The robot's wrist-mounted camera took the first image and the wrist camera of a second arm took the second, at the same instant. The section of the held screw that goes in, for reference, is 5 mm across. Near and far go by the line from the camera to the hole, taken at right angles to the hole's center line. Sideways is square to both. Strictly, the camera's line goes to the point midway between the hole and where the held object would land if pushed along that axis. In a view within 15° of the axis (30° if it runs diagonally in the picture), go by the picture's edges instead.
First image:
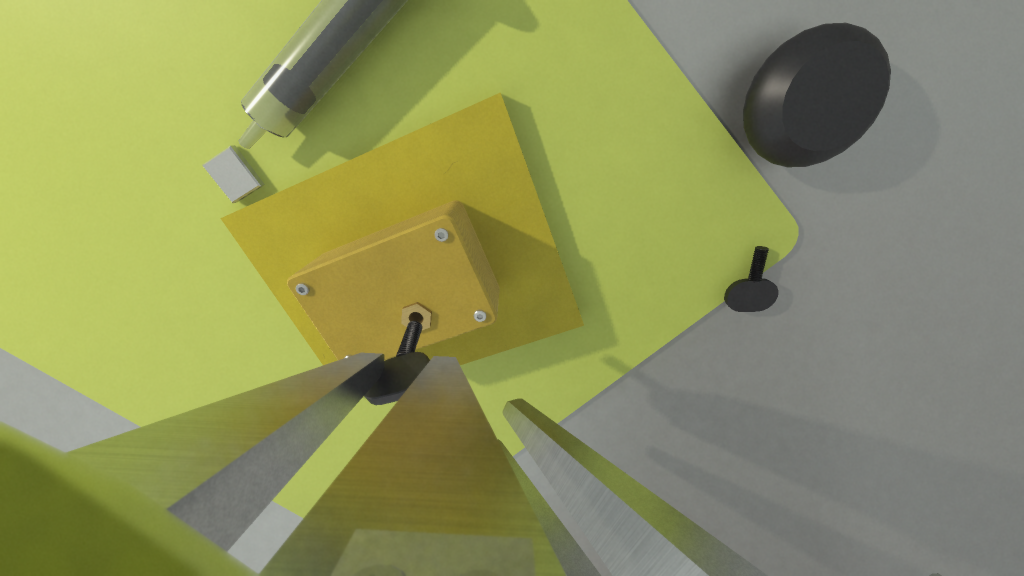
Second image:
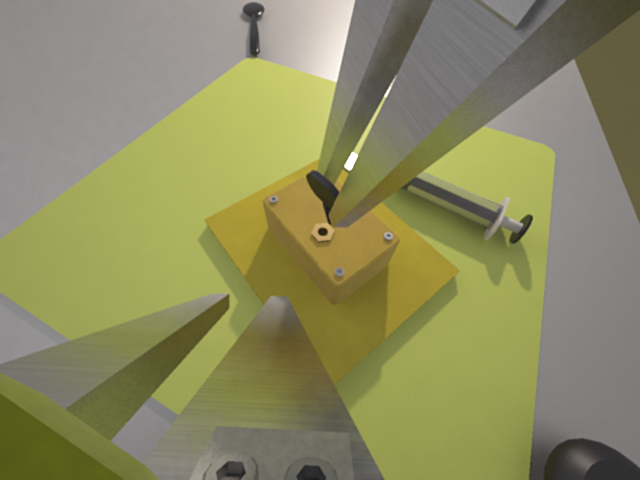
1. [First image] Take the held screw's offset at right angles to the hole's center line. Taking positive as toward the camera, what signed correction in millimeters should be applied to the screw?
-4 mm
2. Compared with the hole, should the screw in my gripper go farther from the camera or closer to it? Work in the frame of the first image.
It should go farther from the camera.
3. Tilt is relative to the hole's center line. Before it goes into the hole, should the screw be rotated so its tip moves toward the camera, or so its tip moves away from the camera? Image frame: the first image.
It should be rotated so its tip moves away from the camera.
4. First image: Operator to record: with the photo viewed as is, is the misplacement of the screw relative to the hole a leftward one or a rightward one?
Rightward
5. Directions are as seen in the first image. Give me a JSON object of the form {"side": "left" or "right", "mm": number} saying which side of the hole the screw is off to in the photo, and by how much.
{"side": "right", "mm": 1}
